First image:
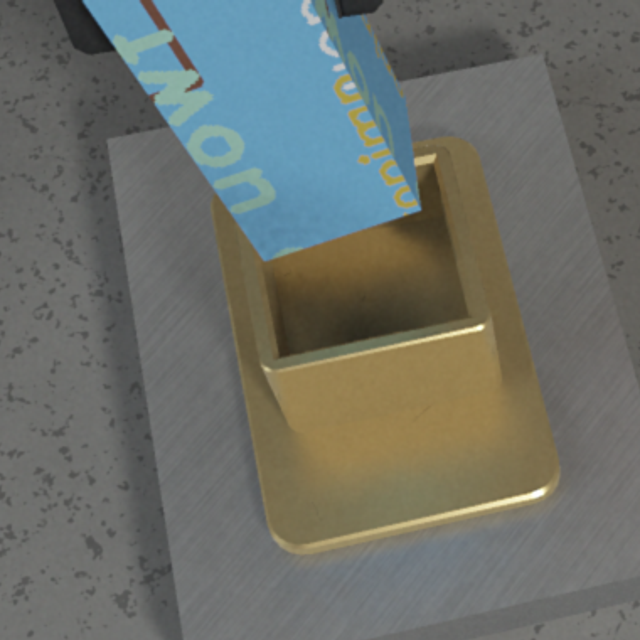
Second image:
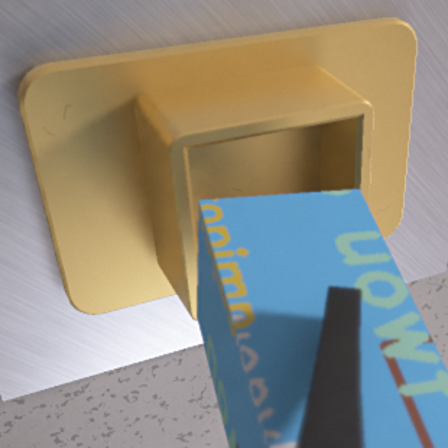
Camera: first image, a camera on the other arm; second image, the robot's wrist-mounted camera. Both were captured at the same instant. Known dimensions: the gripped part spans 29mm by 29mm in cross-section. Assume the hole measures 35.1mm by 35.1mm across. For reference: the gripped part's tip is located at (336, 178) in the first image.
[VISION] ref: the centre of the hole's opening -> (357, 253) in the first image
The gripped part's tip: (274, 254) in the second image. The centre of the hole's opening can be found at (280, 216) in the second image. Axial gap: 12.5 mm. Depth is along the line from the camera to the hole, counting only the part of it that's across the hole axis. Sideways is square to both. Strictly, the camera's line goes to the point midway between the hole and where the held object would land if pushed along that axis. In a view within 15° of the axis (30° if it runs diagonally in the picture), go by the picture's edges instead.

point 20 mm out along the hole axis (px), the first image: (335, 181)
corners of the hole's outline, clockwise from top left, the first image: (247, 196), (432, 158), (470, 313), (277, 354)
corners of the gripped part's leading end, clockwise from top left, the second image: (198, 199), (359, 188), (335, 299), (196, 315)
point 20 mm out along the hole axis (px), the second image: (325, 265)
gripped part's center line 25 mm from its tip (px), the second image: (309, 355)
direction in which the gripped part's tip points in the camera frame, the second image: [-0.30, -0.76, 0.58]
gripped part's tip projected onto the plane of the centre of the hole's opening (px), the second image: (248, 224)
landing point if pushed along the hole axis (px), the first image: (350, 222)

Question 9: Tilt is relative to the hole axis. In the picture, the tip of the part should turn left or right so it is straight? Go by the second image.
left

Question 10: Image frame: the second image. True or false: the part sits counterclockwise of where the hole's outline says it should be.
False.

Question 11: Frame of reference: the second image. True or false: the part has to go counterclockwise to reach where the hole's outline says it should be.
True.

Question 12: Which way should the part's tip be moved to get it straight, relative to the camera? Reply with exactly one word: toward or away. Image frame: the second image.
away

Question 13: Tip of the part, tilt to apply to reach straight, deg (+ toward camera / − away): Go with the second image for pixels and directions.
-5°

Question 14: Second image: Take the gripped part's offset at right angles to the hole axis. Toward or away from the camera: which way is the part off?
Toward the camera

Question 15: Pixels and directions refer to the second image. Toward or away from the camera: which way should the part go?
Away from the camera
